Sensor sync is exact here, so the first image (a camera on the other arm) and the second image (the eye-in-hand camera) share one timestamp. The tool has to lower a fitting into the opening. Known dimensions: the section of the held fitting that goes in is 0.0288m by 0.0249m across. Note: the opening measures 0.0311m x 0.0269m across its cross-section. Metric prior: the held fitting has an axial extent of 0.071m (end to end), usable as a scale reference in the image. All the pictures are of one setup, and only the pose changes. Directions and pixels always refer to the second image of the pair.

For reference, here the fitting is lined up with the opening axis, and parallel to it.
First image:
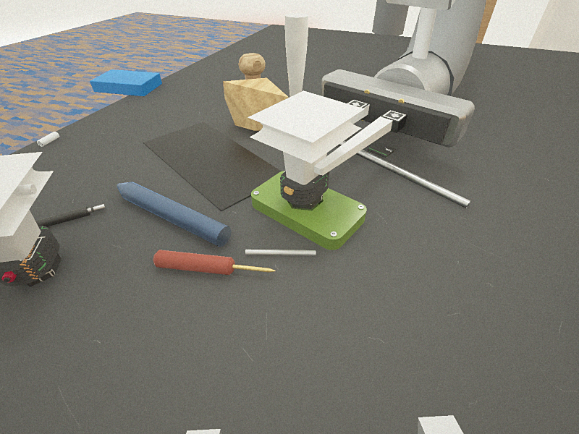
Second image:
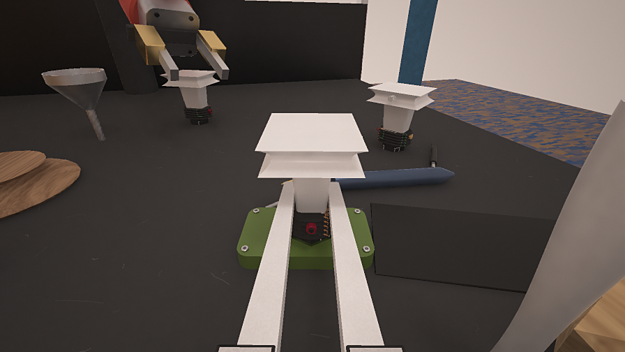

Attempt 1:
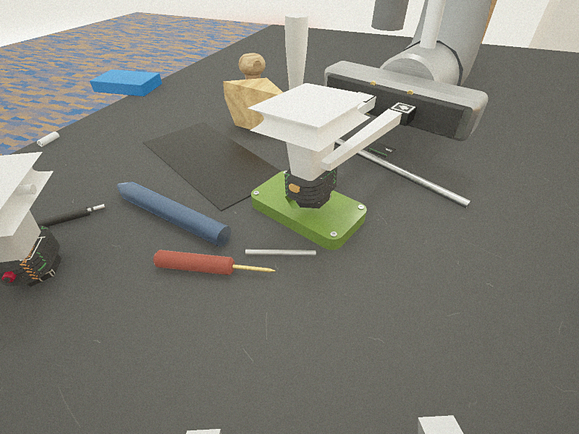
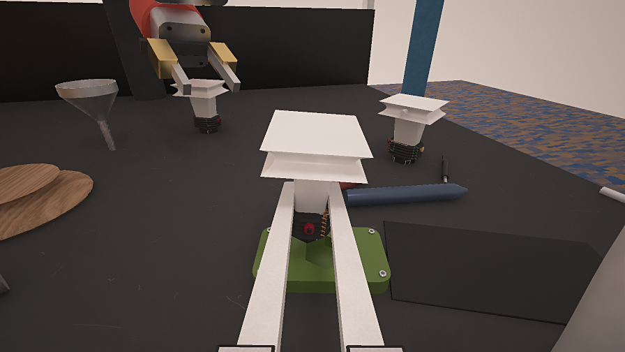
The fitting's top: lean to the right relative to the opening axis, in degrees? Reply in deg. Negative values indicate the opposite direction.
4
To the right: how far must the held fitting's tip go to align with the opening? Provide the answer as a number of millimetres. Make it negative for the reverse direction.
12.7
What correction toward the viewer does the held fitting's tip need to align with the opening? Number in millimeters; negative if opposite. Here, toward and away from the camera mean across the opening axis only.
8.4
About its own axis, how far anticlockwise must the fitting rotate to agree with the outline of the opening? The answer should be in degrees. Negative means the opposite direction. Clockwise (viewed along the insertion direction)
-1
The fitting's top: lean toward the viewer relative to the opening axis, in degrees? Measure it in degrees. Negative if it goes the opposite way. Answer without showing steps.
1
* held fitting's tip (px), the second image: (307, 228)
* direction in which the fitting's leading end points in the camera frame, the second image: [-0.07, 0.85, 0.52]

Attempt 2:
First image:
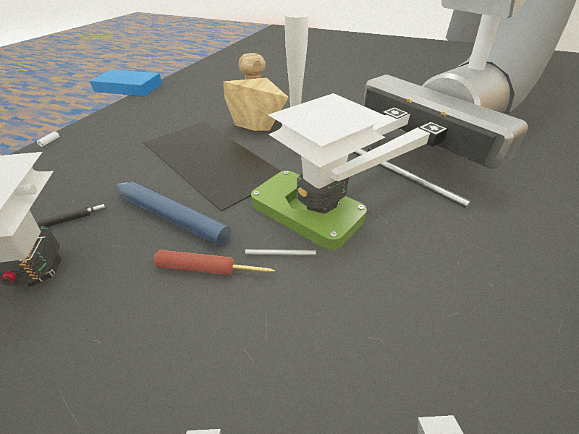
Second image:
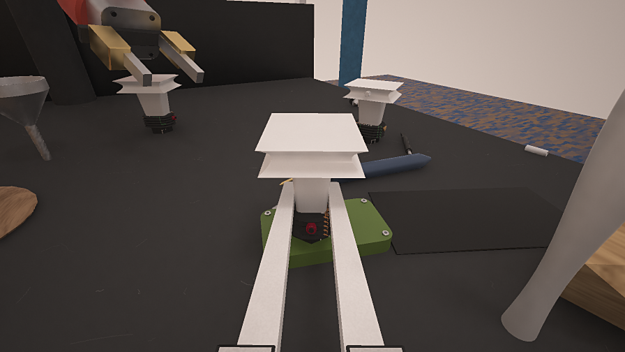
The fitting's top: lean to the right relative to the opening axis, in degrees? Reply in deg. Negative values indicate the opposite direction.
0
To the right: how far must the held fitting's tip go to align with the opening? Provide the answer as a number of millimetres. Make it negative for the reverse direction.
11.8
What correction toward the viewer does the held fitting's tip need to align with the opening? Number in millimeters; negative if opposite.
-7.5
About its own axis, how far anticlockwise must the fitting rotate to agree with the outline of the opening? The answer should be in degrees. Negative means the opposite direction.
13
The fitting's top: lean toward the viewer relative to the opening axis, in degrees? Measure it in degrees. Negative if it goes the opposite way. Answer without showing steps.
0
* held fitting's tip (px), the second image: (311, 229)
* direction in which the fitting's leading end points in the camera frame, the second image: [-0.01, 0.87, 0.50]
